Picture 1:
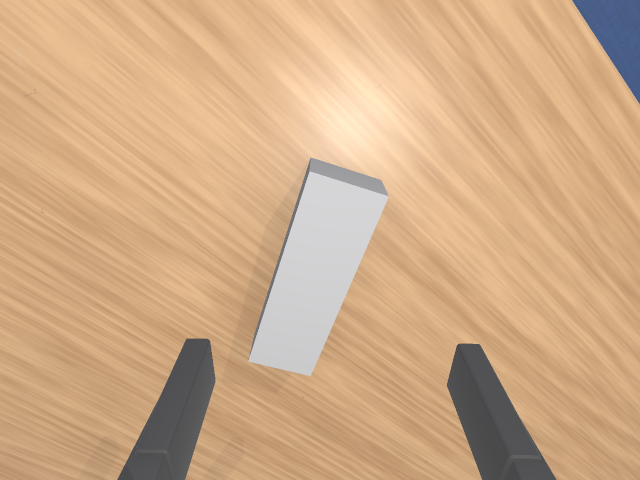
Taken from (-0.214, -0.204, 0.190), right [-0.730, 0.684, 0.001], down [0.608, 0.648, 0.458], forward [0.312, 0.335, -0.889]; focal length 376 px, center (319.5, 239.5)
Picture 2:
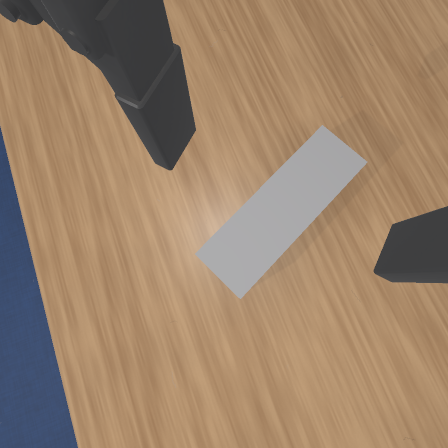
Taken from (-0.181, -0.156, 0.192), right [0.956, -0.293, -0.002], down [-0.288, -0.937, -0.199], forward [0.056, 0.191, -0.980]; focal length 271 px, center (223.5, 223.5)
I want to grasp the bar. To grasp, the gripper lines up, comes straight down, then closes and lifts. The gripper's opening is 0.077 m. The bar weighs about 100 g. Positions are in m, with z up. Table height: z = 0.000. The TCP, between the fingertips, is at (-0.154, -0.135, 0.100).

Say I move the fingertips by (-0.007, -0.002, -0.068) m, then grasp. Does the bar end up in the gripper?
No.

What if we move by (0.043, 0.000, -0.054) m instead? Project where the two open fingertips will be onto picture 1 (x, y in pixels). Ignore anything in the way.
(184, 322) and (342, 325)

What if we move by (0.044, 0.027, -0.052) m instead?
(225, 357) and (377, 360)

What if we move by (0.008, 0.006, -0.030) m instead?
(231, 323) and (421, 327)

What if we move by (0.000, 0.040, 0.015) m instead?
(299, 461) and (535, 465)

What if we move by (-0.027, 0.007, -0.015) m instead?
(291, 297) and (514, 301)

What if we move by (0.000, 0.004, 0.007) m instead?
(218, 383) and (465, 388)

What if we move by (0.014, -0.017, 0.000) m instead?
(142, 354) and (383, 358)

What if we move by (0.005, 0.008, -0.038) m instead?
(242, 310) and (423, 313)
